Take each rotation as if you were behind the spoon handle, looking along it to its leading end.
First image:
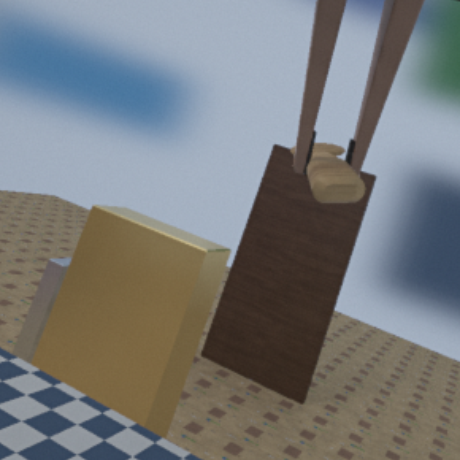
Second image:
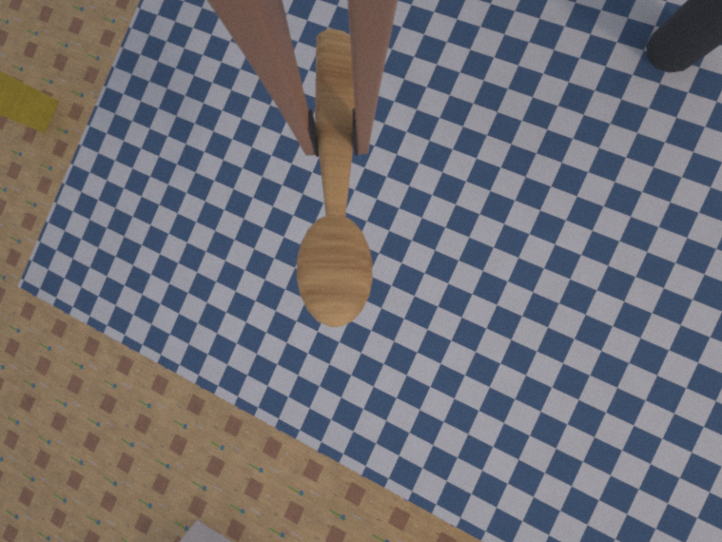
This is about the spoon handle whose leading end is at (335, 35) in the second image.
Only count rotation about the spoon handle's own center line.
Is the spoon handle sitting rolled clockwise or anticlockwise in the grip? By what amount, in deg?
clockwise, 14°
